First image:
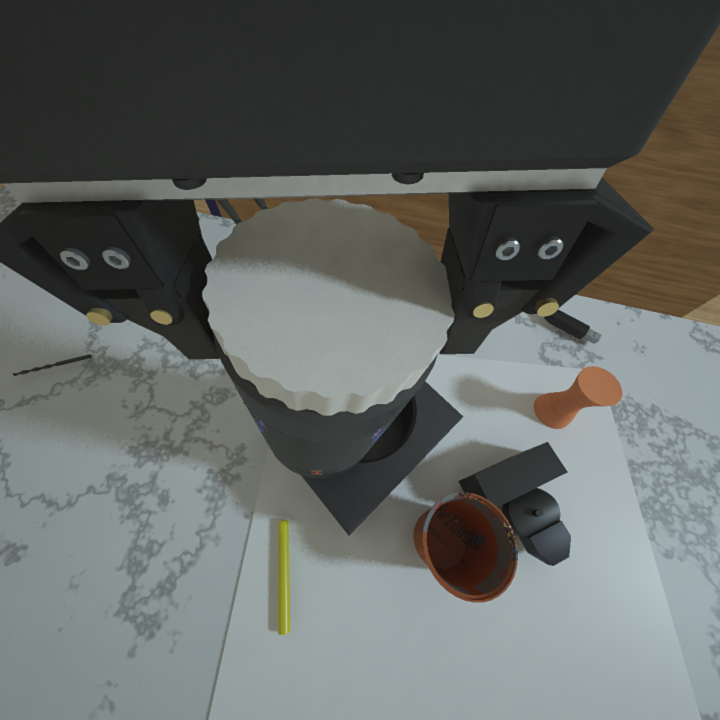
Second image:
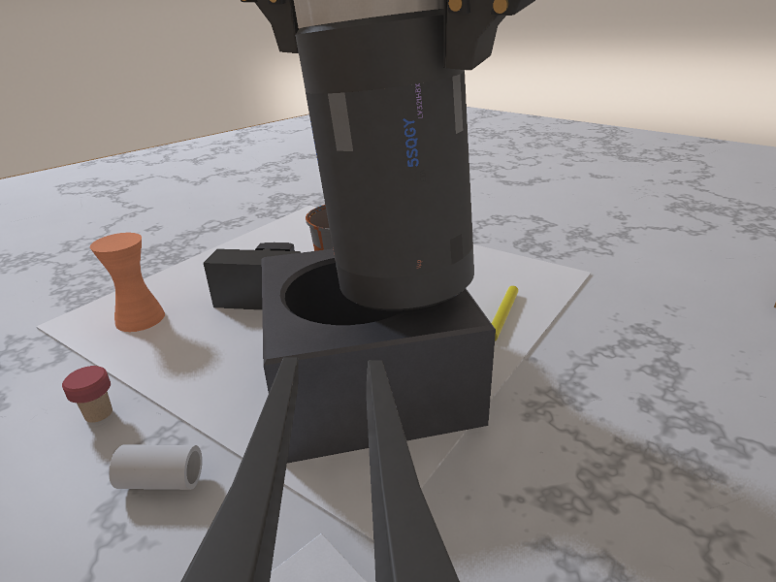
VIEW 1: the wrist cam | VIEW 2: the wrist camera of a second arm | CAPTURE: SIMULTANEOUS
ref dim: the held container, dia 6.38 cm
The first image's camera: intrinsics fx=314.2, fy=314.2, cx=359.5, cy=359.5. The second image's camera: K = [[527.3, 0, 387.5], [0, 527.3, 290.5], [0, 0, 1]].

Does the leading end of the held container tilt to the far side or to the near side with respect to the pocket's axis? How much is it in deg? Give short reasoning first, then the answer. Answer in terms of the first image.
If it were straight, the held container would be seen about 17° from end-on
It's seen about 16° from end-on
Its back end leans 17 - 16 = 1° to the near side, so its leading end points to the far side
=> 1° to the far side

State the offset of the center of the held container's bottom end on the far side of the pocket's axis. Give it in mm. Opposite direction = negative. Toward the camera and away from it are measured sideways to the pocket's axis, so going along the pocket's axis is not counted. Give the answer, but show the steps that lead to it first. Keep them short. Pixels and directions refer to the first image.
The first image: leading end at (321,421), pocket at (361,405)
The second image: leading end at (406,280), pocket at (352,286)
Let g be the gap along the axis, d the offset away from the first image's camera, and s the offset to the right in the first image
s ≈ -24.7 mm
In the first image it looks -12.6 mm out along the axis: 0.33 g + 0.93 d + 0.18 s = -12.6
In the second image it looks 0.9 mm out along the axis: 0.88 g - 0.4 d + 0.26 s = 0.9
Solving: g = 3.7 mm, d = -10.1 mm
=> -10.1

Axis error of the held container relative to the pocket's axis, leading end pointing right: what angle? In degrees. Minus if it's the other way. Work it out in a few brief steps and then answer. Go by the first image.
Leading end at (321,421)
50 mm back along its center line: (324,390)
If it were straight, that would be at (313,390)
The difference has a component of 10.7 px right
At about 2.23 px/mm, that's 10.7 / 2.23 = 4.8 mm
Its back end leans asin(4.8 / 50) = 6° that way, so its leading end points left
=> -6

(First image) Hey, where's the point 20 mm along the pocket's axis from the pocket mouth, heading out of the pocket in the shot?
(363,393)

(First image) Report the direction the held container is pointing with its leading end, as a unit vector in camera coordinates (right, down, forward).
[-0.14, 0.45, 0.88]

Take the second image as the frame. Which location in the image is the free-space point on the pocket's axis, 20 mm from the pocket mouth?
(349,248)

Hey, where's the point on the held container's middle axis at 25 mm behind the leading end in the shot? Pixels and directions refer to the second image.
(401,230)

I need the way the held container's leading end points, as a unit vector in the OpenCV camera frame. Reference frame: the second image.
[0.12, 0.89, 0.44]

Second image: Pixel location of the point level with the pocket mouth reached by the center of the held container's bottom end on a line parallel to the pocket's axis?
(407,286)

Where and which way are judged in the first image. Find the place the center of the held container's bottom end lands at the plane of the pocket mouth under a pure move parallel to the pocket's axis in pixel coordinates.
(321,423)
